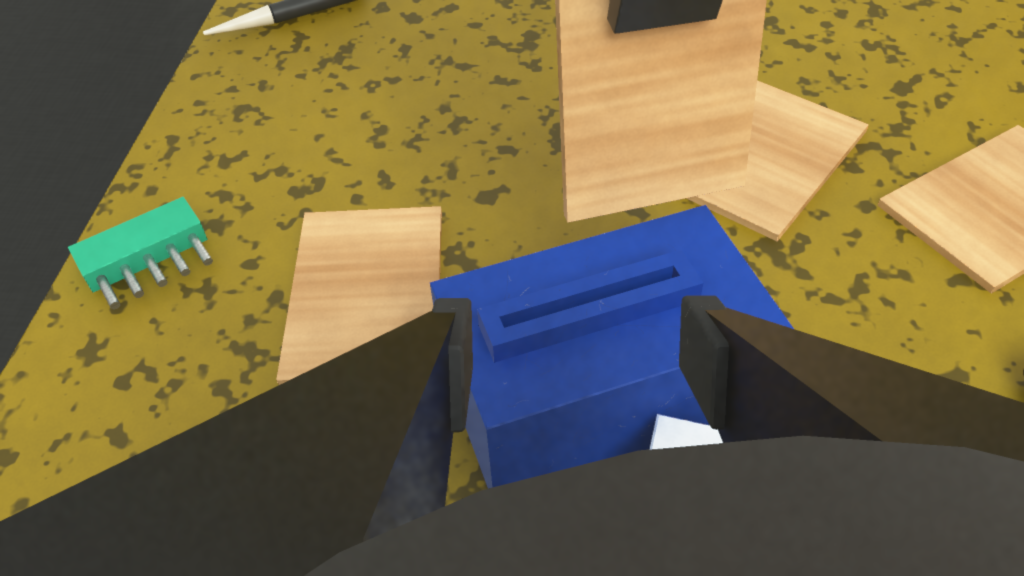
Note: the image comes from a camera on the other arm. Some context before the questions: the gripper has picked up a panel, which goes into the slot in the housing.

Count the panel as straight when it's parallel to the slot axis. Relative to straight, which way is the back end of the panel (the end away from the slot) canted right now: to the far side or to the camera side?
Far side
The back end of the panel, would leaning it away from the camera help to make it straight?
No
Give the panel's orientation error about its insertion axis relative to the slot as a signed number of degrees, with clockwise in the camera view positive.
5°
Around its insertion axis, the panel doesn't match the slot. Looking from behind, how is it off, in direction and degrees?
Clockwise by 5°
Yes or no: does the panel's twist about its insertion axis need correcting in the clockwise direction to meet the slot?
No
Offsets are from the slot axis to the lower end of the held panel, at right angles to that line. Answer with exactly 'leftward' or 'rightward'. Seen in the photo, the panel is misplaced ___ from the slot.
rightward
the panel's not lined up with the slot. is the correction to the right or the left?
to the left
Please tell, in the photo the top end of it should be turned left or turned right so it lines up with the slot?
right
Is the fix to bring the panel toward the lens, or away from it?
Toward the lens, 22.0 mm.
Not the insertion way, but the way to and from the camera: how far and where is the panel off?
22.0 mm too far from the camera
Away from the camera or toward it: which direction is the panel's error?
Away from the camera.
